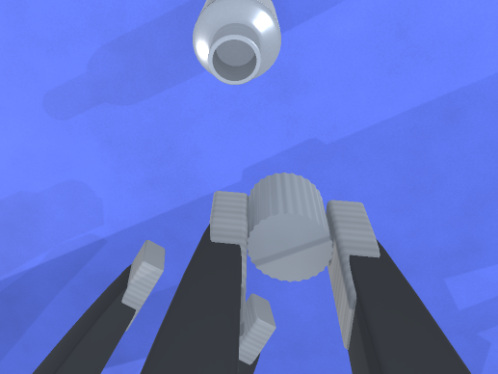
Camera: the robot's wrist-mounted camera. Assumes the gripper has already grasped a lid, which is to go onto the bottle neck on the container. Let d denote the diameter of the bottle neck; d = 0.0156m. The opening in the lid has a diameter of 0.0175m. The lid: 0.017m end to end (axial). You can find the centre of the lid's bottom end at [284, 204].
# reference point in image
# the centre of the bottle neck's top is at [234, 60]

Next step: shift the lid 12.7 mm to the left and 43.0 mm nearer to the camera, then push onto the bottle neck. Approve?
Yes. It's already straight, so go ahead.
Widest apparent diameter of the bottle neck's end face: 54 px
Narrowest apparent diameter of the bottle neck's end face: 50 px
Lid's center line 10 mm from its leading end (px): [287, 228]
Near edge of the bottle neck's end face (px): [232, 34]
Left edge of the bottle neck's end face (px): [207, 61]
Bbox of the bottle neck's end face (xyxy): [207, 34, 261, 85]
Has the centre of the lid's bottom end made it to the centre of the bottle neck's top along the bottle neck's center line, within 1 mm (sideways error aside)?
No
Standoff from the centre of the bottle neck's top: 8.8 mm
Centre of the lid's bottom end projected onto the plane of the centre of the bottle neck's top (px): [282, 185]
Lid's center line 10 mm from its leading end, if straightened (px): [287, 228]
